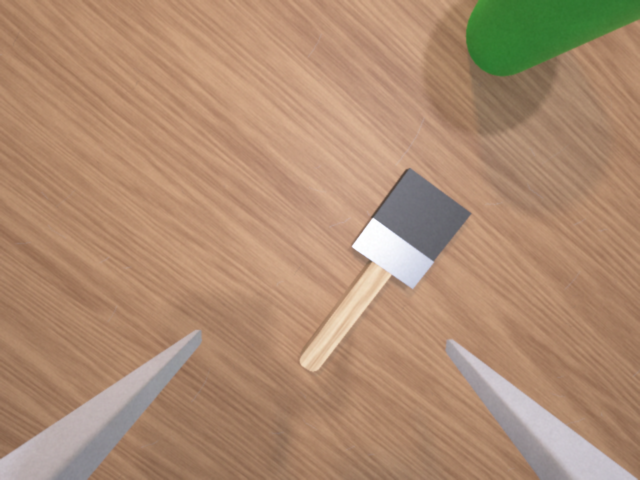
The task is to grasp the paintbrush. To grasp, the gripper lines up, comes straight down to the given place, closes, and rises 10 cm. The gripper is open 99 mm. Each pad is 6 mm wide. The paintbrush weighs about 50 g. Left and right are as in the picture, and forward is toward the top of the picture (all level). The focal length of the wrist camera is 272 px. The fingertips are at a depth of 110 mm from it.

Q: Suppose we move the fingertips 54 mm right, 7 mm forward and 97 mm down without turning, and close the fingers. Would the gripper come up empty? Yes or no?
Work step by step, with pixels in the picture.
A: Open fingertips: (331, 262) and (464, 266)
Their height above the table: 18 mm
Way in: clear.
Between the pads: nothing. They close 5 mm short of it.
Answer: Yes

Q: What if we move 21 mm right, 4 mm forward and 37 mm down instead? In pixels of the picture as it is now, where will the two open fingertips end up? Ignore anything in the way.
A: (270, 295) and (456, 301)

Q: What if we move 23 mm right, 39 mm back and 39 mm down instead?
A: (276, 365) and (452, 372)

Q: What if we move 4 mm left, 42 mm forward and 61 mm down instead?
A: (236, 220) and (400, 225)

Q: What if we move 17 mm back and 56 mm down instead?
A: (244, 316) and (404, 322)
